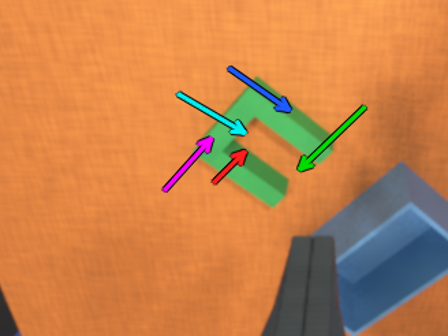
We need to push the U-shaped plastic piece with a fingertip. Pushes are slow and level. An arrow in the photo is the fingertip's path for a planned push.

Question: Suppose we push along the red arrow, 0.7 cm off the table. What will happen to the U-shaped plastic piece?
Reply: It slides along with almost no turn.
